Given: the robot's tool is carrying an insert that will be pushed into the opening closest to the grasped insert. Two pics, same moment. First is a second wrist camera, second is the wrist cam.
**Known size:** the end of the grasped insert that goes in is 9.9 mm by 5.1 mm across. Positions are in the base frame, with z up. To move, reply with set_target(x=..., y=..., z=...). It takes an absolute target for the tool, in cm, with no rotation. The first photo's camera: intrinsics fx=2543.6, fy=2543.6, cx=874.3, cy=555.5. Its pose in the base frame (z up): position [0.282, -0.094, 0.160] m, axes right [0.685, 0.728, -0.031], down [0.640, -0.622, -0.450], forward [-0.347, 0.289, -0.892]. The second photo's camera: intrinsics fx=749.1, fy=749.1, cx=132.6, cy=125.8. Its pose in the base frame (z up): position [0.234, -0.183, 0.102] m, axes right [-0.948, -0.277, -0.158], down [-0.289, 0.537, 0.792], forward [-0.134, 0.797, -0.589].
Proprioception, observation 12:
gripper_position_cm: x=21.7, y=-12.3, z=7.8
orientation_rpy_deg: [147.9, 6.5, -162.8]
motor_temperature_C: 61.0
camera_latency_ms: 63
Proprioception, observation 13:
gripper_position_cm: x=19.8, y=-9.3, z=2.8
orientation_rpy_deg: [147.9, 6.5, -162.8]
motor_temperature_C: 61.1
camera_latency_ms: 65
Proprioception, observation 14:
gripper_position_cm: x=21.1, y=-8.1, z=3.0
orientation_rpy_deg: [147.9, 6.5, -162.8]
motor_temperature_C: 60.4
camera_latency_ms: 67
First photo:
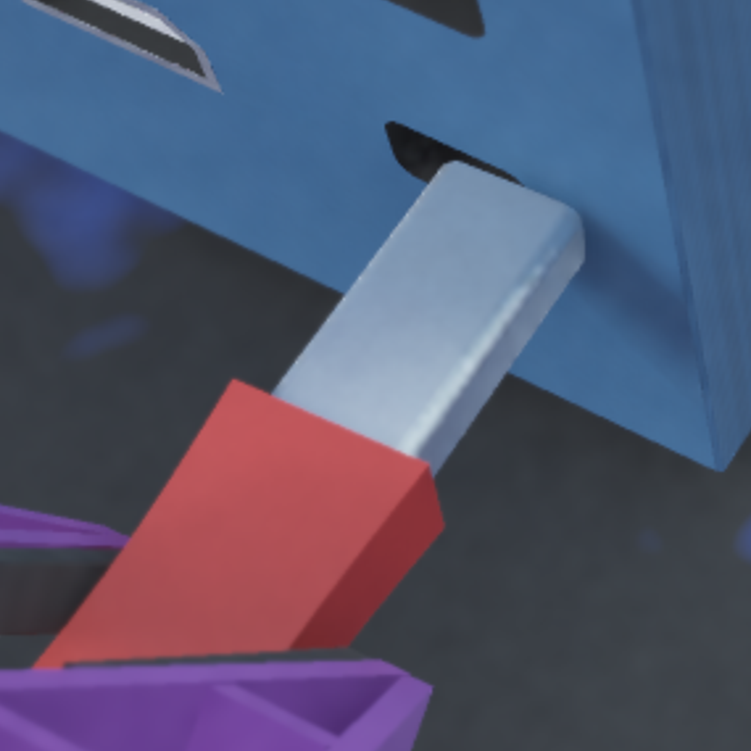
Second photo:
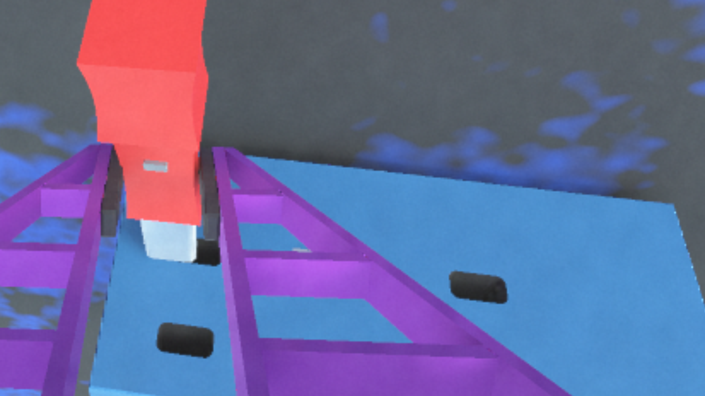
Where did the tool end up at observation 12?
x=21.7, y=-12.3, z=7.8
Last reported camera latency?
67 ms
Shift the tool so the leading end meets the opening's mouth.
set_target(x=20.6, y=-8.2, z=2.9)
